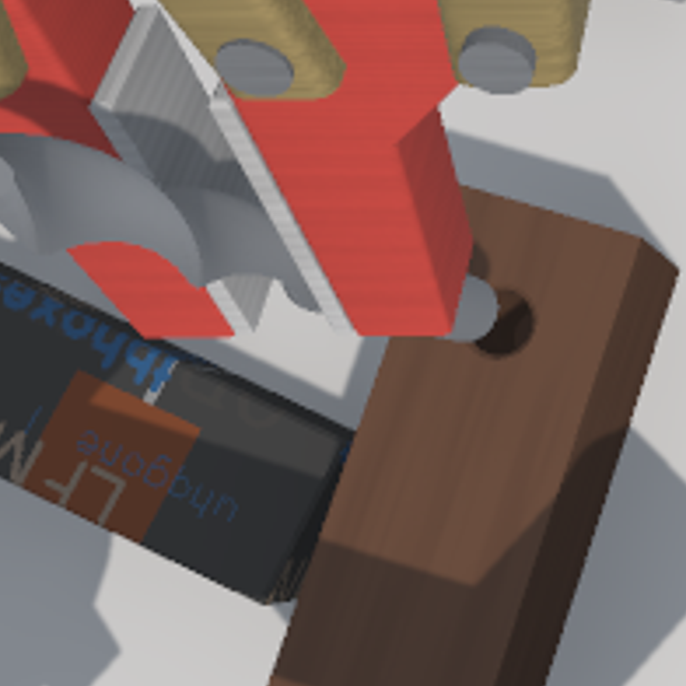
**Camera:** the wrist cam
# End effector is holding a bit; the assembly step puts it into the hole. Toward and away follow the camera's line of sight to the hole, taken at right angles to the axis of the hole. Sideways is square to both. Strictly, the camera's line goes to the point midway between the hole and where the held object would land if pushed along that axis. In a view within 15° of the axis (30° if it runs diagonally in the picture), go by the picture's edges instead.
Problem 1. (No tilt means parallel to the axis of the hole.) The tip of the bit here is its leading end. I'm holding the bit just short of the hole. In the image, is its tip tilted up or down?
Up

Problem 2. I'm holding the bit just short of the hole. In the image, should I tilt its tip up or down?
Down

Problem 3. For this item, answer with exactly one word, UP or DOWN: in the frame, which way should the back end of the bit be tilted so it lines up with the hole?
UP
